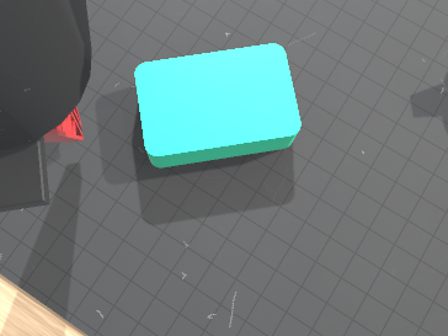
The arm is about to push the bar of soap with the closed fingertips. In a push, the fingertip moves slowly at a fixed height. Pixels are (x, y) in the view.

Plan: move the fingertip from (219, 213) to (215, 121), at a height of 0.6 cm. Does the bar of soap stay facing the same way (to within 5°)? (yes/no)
yes
